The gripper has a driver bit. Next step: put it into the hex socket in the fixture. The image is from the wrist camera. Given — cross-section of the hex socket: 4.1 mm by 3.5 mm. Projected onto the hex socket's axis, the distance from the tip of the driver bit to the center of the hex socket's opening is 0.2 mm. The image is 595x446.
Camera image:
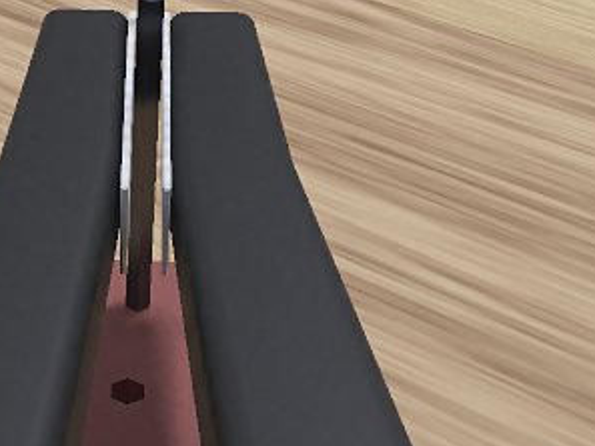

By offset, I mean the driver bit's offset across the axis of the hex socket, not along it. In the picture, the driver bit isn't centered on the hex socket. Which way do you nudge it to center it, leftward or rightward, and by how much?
Leftward, 1 mm

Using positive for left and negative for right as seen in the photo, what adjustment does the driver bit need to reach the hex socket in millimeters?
+1 mm

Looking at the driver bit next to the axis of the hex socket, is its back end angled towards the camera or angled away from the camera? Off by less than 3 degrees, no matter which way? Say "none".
none

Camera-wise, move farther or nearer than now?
Nearer

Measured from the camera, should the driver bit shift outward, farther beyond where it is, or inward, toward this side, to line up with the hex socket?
Inward
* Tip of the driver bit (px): (137, 304)
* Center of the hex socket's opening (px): (127, 391)
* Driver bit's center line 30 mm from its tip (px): (147, 79)
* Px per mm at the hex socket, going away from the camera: 6.6
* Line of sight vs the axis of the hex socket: 48 degrees
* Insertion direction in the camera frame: [-0.04, 0.91, 0.41]
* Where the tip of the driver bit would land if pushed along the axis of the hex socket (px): (137, 305)
